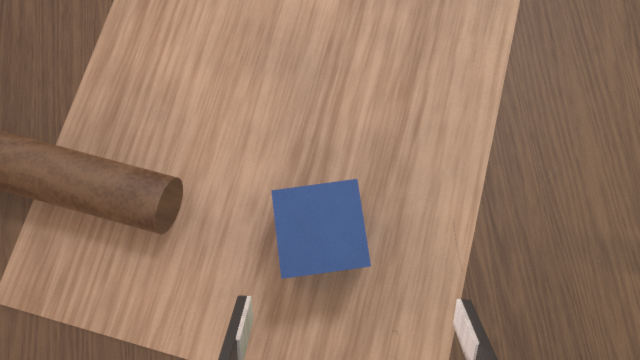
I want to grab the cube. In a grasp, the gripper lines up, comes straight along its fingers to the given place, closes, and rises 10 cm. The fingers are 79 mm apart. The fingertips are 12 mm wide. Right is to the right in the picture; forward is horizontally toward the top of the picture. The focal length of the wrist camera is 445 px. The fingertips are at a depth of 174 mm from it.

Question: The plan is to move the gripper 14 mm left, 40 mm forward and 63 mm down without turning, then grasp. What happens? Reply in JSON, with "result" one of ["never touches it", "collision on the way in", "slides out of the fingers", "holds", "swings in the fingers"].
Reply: {"result": "holds"}

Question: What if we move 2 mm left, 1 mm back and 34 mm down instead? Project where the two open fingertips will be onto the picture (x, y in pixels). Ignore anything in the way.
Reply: (261, 304) and (430, 307)

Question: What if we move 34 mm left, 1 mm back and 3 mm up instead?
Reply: (164, 312) and (368, 315)

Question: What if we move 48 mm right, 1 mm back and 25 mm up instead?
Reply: (383, 318) and (622, 322)

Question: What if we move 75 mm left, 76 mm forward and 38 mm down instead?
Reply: (124, 148) and (277, 150)

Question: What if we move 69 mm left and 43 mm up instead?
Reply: (2, 318) and (263, 323)

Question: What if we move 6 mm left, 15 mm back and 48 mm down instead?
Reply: (255, 333) and (416, 336)
